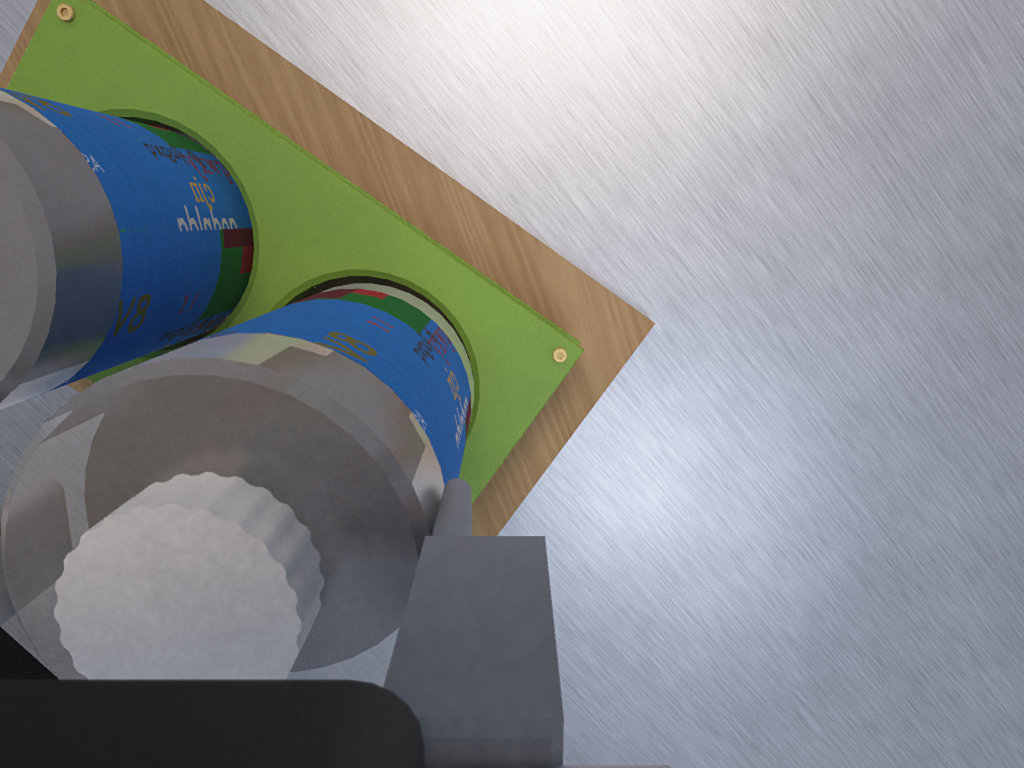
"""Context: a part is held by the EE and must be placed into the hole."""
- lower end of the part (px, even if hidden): (369, 388)
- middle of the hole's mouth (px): (363, 387)
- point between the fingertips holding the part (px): (258, 524)
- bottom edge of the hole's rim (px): (368, 490)
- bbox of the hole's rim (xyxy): [253, 276, 473, 490]
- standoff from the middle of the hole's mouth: 1.5 mm
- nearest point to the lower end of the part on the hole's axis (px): (362, 388)
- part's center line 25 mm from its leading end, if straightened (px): (351, 409)
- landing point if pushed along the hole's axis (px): (369, 387)
